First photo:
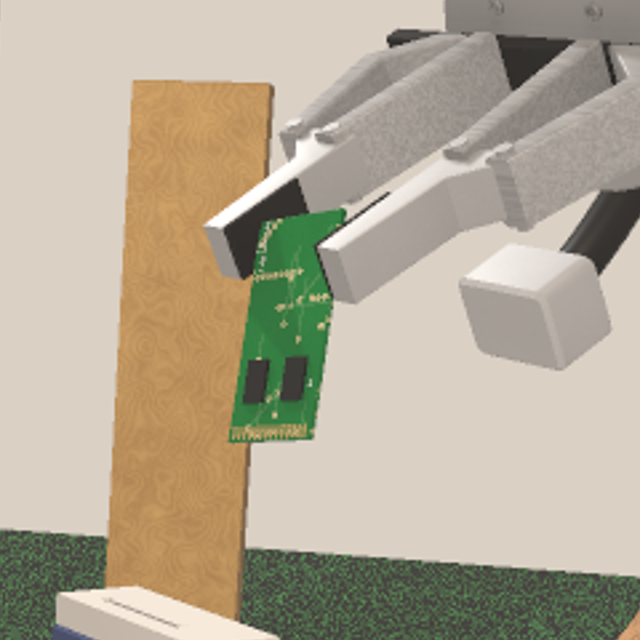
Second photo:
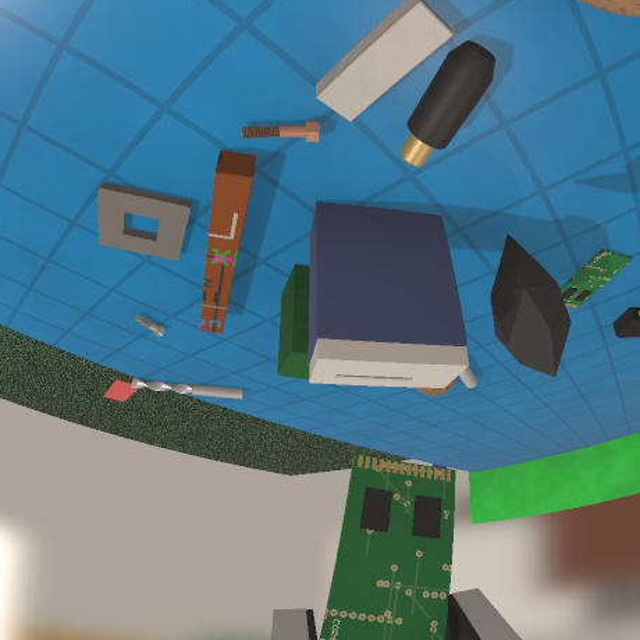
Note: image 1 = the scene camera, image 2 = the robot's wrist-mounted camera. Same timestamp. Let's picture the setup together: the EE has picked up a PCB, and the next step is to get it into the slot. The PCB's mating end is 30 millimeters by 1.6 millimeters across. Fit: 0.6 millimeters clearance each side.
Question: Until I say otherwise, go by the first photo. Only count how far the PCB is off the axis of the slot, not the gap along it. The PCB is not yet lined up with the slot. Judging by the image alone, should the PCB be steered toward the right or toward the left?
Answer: Toward the left
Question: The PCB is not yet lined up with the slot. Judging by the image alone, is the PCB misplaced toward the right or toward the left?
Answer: Toward the right
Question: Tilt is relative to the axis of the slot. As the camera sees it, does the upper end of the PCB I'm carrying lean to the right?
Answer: Yes
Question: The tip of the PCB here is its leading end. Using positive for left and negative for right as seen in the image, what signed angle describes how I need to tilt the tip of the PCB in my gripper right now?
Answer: -5°
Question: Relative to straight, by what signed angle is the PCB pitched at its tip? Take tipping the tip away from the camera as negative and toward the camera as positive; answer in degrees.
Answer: +18°
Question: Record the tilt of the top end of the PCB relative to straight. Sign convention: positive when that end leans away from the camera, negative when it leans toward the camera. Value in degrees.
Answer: 18°
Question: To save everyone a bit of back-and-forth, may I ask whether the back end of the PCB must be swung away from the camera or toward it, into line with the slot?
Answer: Toward
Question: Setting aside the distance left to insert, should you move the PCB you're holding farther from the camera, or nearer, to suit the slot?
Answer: Nearer
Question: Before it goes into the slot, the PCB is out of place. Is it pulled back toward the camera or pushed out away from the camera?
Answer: Pushed out
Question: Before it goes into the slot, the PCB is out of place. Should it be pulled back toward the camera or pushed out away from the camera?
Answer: Pulled back
